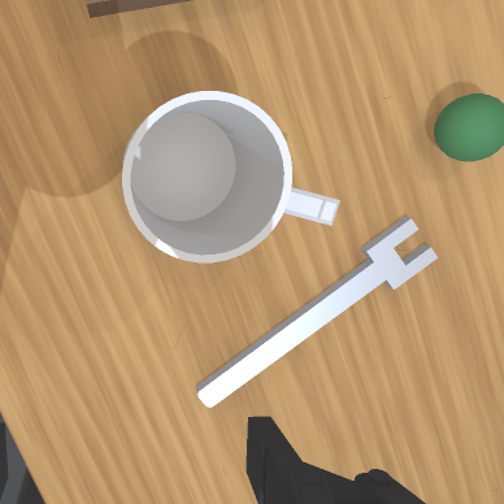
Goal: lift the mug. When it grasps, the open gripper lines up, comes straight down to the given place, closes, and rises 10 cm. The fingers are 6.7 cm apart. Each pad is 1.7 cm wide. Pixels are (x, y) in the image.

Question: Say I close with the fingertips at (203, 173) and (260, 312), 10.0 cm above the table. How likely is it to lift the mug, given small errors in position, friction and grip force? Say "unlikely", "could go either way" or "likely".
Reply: could go either way
